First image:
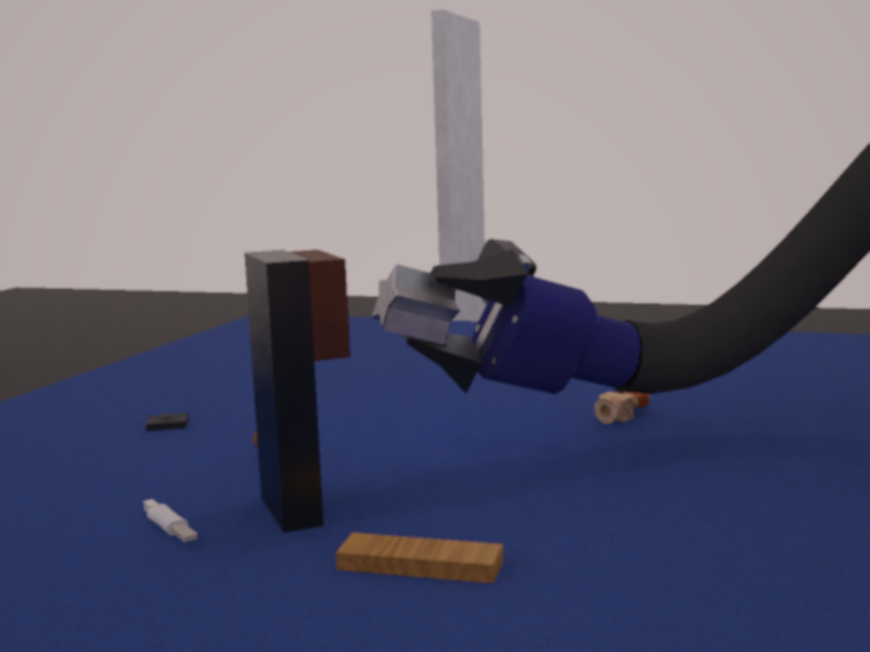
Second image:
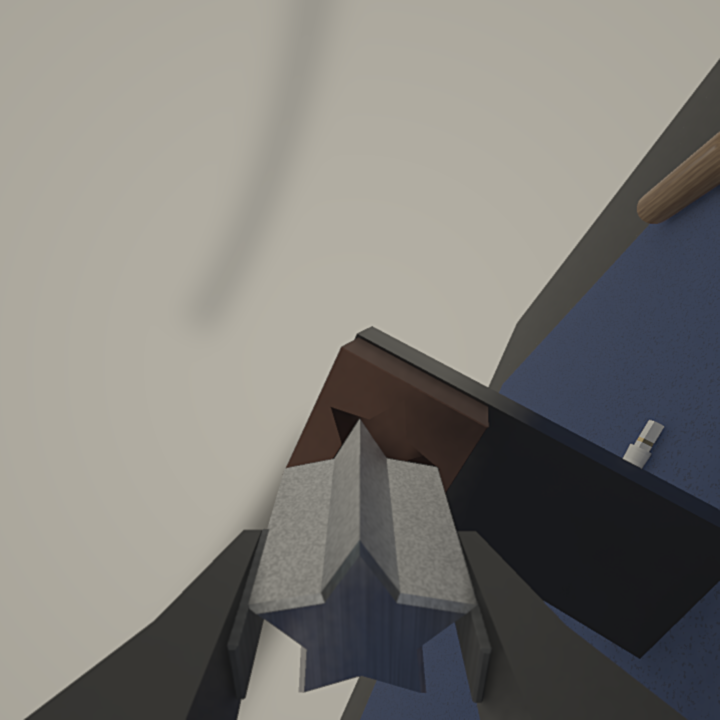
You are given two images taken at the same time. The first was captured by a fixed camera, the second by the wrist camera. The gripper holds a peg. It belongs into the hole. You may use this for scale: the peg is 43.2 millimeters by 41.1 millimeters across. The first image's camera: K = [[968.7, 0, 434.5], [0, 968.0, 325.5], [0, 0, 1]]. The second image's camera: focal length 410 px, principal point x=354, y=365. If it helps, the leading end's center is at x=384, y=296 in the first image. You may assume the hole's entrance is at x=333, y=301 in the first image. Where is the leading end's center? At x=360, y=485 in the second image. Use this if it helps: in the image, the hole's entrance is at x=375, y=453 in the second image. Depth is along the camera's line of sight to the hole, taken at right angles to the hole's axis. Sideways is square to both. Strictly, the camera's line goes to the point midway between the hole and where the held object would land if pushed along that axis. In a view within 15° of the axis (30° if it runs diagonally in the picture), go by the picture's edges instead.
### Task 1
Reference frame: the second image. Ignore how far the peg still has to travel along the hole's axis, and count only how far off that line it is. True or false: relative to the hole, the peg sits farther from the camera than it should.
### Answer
False
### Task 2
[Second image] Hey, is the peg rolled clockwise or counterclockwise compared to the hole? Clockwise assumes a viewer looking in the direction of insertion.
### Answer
counterclockwise
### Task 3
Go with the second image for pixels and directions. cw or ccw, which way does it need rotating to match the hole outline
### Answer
cw
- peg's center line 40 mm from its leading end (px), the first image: x=440, y=310
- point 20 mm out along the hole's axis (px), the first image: x=364, y=298
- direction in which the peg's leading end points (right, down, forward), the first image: [-0.89, -0.22, -0.39]
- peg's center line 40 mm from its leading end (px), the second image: x=361, y=612
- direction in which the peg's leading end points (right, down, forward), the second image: [0.01, -0.36, 0.93]
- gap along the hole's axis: 0.036 m
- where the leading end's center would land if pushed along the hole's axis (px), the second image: x=387, y=439
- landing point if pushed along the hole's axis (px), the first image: x=330, y=301
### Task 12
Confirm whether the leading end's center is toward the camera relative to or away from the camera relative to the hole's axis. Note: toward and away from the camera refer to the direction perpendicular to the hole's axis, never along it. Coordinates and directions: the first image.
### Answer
away
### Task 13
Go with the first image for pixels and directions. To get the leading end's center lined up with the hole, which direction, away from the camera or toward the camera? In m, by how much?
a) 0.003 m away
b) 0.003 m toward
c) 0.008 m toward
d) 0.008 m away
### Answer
c
